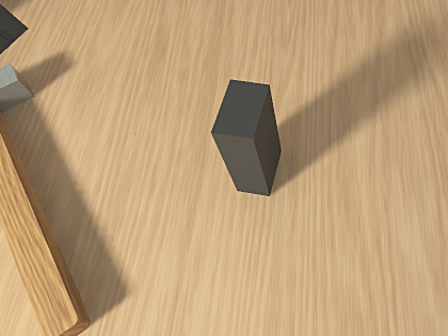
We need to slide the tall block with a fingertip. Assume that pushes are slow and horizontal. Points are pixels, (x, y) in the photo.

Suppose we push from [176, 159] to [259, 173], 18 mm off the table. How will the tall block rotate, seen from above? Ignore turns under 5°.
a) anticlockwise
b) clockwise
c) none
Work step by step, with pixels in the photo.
In the photo, it goes mostly right.
The center of mass is at [251, 143]. Projected to the push's height, it's at [256, 160].
The push's line passes below the center of mass.
Pushing right, below the center of mass, turns it counterclockwise.
Answer: a
